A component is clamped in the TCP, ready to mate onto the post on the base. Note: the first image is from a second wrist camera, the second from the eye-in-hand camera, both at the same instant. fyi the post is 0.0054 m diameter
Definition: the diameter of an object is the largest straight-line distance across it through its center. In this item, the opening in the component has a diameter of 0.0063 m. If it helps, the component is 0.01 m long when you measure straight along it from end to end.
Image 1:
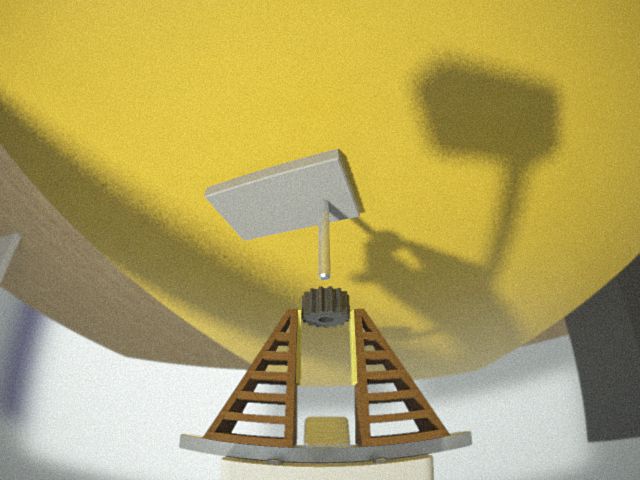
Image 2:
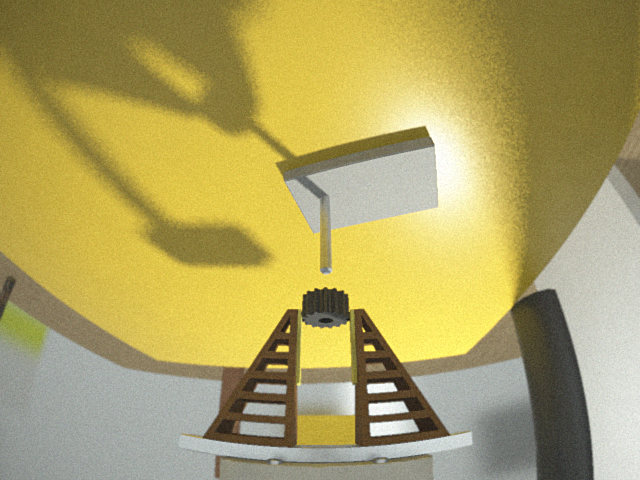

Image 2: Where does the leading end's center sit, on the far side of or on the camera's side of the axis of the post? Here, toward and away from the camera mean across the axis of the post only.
Far side
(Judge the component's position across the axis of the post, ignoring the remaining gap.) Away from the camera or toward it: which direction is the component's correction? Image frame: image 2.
Toward the camera.
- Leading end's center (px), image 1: (325, 296)
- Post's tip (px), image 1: (324, 278)
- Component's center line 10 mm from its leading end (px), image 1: (325, 318)
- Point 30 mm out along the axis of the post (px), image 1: (325, 343)
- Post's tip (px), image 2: (326, 272)
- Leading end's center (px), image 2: (325, 297)
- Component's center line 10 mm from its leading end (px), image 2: (325, 319)
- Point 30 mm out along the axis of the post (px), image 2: (327, 338)
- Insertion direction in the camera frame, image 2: [0.00, -0.80, 0.60]
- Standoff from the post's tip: 1.06 cm
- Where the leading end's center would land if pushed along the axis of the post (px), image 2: (325, 276)
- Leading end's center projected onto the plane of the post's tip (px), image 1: (325, 274)
